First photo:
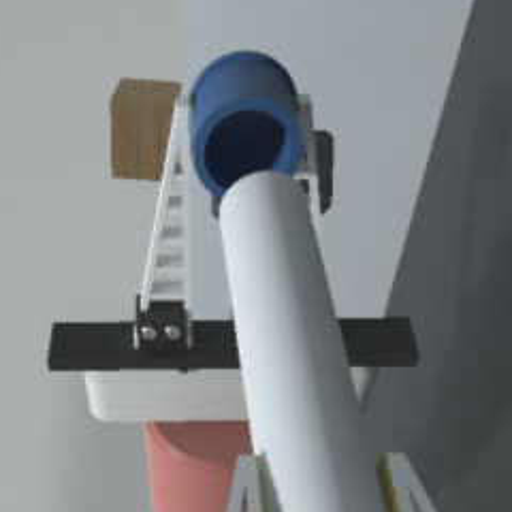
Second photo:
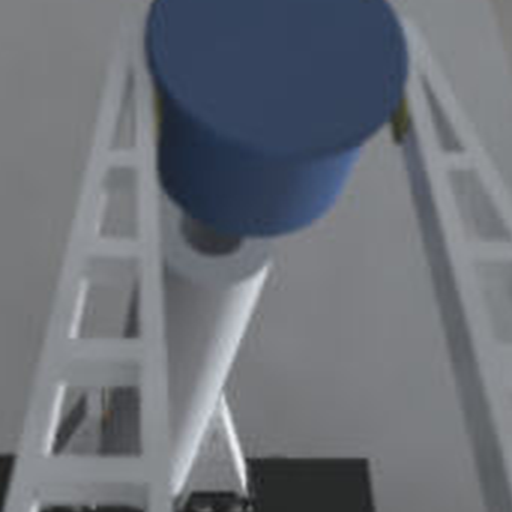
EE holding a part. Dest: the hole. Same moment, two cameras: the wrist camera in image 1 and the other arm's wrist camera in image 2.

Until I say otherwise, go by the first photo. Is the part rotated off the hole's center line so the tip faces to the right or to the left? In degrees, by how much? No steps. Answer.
Left, 2°
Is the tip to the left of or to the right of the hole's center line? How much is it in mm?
Right, 2 mm
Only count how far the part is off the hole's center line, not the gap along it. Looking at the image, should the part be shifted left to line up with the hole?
Yes
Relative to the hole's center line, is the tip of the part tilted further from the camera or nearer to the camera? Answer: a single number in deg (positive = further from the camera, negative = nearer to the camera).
-9
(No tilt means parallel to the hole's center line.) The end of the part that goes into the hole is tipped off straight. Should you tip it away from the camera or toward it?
away
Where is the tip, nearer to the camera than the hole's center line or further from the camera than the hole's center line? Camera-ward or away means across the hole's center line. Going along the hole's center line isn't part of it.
Further
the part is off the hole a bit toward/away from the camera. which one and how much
away, 1 mm
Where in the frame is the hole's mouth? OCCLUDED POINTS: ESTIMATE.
[247, 154]
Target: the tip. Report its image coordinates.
[263, 210]
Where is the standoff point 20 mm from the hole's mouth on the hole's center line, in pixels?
[252, 195]
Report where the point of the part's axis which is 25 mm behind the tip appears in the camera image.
[278, 288]
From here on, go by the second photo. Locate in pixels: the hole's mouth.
[247, 143]
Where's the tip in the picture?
[212, 227]
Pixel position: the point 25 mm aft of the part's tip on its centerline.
[188, 306]
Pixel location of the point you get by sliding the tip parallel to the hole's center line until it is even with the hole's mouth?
[231, 148]
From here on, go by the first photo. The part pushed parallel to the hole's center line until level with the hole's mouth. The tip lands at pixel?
[255, 157]
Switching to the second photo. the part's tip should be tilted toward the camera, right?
yes
